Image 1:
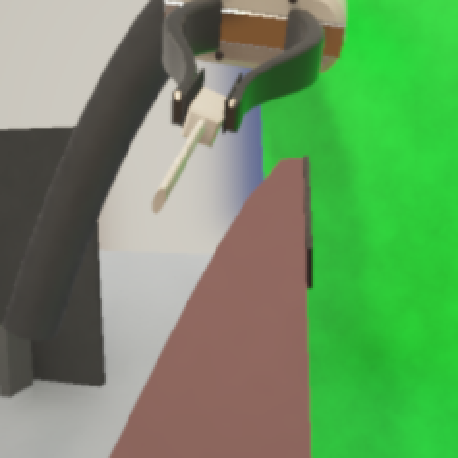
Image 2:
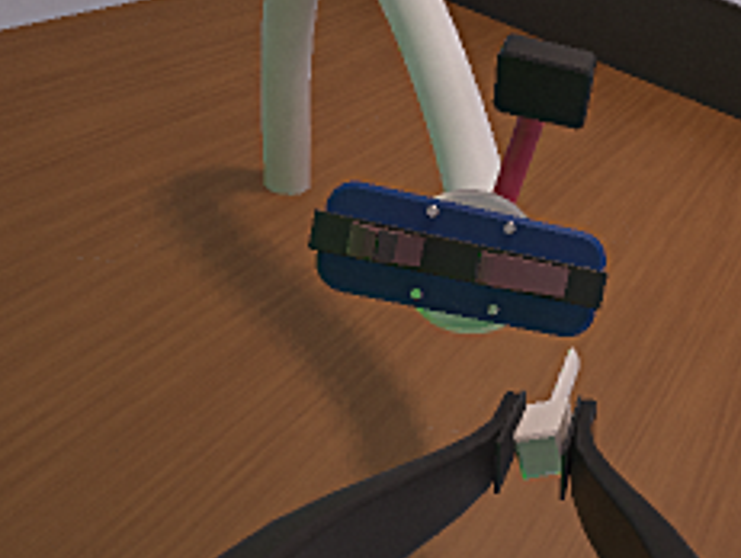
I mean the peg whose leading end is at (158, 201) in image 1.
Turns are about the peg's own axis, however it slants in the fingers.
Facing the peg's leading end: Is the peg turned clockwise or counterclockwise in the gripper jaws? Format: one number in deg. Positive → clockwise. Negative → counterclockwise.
16

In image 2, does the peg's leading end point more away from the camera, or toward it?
Away
